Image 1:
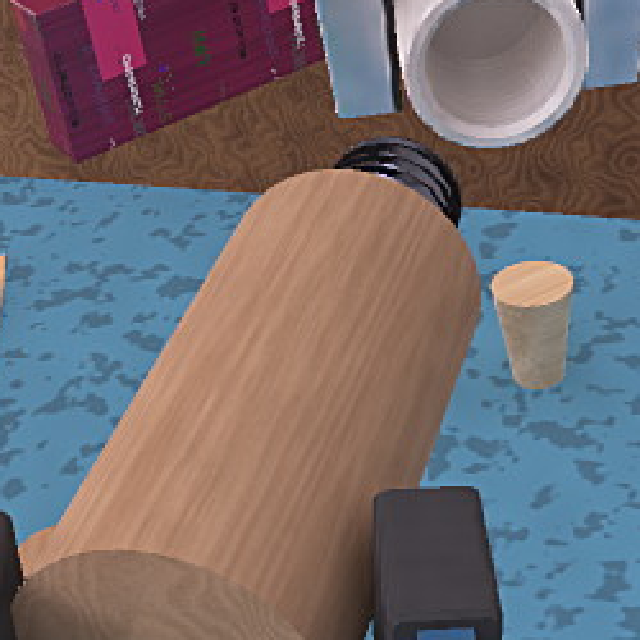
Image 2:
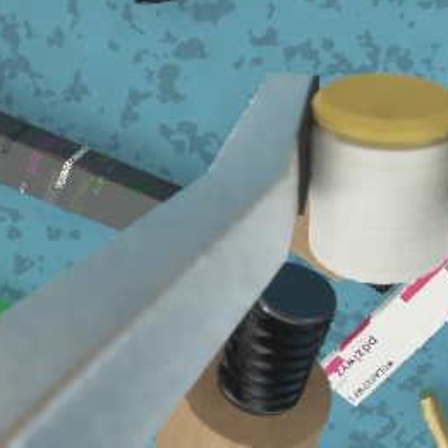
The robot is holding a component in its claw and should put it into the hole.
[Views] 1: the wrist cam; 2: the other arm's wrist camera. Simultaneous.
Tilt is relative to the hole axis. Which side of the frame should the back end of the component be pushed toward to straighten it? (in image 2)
Right
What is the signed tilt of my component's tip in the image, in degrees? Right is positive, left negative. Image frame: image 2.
18°
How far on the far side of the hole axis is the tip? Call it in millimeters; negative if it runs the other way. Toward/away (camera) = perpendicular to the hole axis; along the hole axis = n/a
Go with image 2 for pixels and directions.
7.8
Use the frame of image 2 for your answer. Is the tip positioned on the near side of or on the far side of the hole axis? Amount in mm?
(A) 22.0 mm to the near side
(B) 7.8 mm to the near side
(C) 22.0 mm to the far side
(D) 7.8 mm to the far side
D
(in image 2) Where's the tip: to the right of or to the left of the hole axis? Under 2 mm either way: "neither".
Left
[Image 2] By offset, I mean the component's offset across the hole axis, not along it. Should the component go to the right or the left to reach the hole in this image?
The right
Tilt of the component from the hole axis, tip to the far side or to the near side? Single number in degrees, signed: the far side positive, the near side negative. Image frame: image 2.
2
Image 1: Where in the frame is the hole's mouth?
(496, 66)
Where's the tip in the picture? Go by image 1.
(396, 196)
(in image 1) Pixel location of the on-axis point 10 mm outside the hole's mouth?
(508, 106)
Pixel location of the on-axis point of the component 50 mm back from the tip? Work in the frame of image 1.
(268, 467)
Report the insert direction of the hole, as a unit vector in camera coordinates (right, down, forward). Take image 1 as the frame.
[-0.07, -0.65, 0.75]
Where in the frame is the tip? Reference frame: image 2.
(295, 288)
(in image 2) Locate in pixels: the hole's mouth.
(380, 241)
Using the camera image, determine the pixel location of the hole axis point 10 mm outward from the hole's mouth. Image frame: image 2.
(377, 297)
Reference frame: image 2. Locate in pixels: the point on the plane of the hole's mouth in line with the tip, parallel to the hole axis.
(297, 214)
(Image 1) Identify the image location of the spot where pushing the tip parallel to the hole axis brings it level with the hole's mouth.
(386, 136)
